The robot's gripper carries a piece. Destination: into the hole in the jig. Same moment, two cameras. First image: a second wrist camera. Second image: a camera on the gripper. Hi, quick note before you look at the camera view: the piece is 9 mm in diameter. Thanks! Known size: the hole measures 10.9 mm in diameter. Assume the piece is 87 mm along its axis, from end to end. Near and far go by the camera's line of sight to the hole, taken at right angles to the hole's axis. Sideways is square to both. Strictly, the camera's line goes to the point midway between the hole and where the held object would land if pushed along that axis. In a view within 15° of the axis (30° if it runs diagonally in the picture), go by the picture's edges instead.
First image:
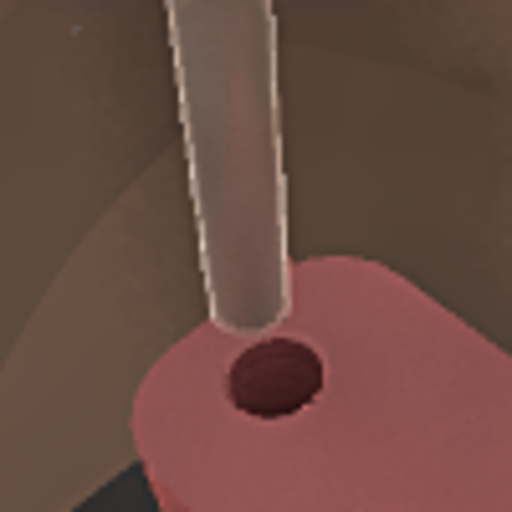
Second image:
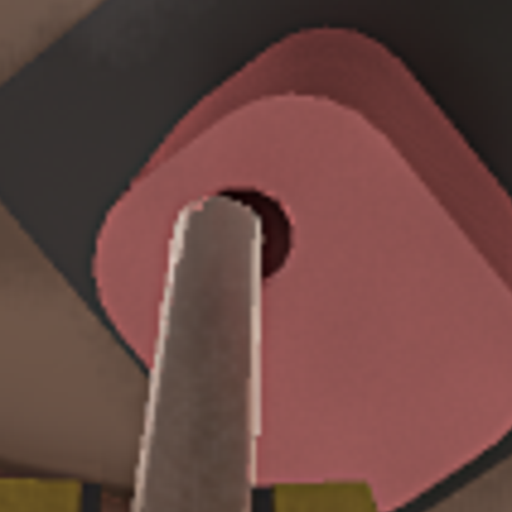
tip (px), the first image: (250, 307)
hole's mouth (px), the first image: (274, 373)
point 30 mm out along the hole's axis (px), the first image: (226, 200)
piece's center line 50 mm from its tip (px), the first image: (220, 12)
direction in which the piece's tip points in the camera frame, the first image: [0.05, 0.70, 0.72]
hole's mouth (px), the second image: (241, 238)
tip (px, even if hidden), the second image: (218, 232)
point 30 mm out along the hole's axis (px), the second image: (195, 334)
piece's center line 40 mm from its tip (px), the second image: (200, 437)
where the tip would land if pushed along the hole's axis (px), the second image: (230, 209)
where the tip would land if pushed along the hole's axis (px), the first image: (262, 352)
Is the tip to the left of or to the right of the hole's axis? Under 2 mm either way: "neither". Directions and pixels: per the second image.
left
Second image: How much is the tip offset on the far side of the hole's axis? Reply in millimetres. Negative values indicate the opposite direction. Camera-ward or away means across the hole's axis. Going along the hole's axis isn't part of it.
-2.3
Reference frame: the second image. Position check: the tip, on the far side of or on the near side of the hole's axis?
near side
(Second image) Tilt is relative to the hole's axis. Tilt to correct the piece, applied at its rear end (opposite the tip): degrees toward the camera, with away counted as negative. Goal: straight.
4°
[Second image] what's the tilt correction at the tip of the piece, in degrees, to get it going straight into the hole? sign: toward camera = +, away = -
-4°
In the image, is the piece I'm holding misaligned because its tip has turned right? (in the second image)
No
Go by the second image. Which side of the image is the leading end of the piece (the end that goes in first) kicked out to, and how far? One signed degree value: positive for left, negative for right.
9°
